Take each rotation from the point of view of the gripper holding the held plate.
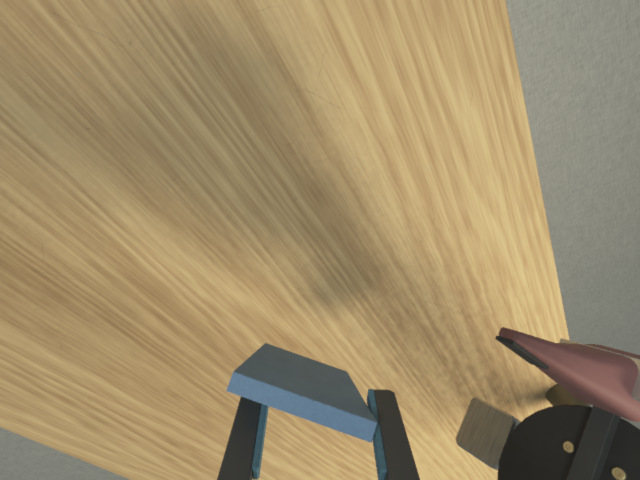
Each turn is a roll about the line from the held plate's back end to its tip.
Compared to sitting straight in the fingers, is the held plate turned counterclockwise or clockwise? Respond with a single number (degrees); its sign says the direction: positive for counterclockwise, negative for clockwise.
-17
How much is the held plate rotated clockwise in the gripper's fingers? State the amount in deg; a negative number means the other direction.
17
